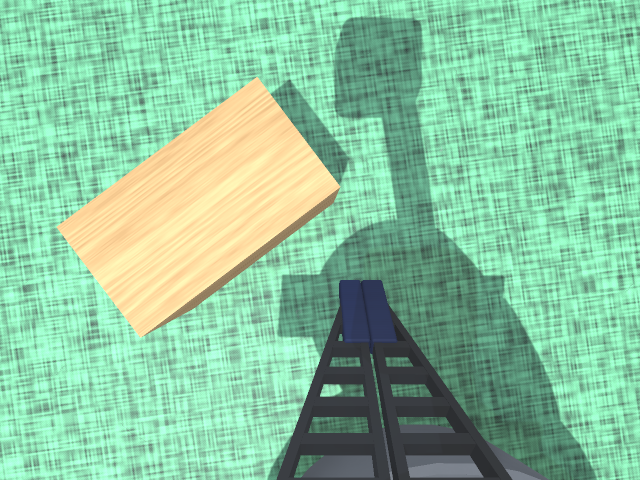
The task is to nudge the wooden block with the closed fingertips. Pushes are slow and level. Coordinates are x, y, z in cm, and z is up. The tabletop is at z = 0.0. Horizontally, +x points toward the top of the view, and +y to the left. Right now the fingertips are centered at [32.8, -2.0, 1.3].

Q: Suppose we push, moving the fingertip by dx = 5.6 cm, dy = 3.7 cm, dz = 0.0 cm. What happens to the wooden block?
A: It slides, and turns counterclockwise by about 45° (seen from above).

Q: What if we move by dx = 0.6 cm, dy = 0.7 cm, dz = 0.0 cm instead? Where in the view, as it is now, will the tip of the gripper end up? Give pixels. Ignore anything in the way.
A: [343, 270]

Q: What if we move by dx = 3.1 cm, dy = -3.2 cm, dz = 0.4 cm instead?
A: [447, 205]
